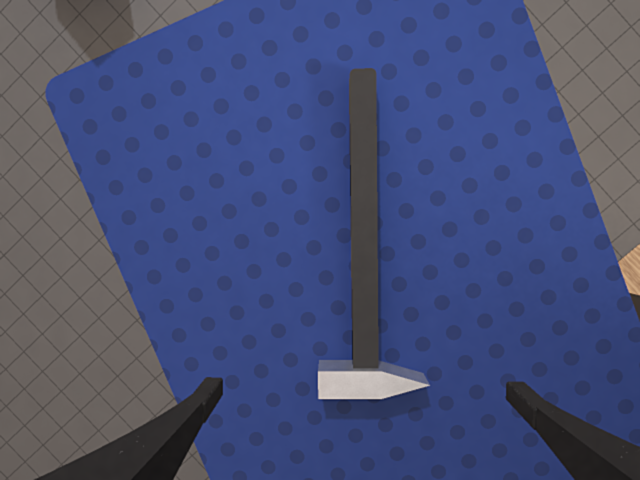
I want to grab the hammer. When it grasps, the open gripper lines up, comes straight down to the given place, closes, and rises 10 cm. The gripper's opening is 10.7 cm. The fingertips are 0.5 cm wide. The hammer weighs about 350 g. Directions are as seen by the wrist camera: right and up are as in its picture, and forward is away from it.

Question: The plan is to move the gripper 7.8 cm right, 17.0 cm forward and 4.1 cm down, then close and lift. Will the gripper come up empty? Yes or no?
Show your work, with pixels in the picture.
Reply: Open fingertips: (367, 355) and (495, 357)
Their height above the table: 0.8 cm
Way in: a finger hits the hammer at (360, 355).
Answer: Yes
